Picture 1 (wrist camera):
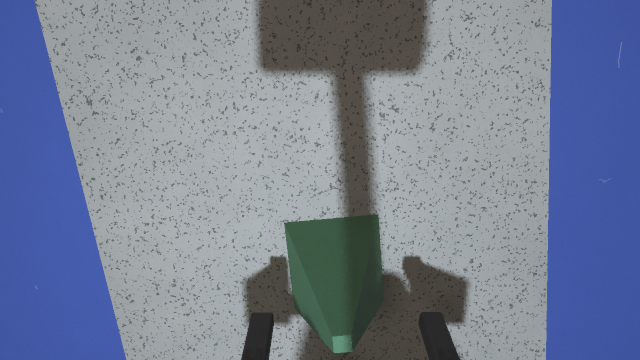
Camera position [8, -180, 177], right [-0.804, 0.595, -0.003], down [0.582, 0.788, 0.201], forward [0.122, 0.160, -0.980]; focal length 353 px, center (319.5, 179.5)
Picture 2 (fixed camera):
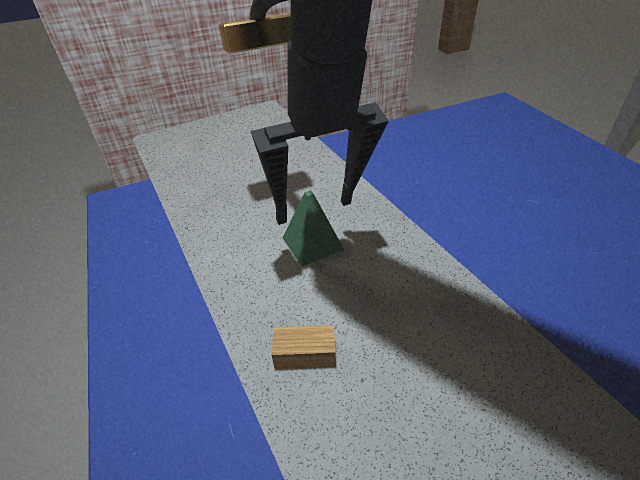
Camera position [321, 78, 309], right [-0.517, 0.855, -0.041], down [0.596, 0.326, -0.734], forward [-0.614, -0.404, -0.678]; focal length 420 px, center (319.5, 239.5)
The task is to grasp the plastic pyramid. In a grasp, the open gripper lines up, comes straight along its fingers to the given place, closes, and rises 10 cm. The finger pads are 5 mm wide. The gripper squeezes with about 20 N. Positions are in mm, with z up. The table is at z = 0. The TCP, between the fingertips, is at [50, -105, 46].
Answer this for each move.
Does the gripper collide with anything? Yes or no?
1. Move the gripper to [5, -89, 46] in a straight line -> Yes
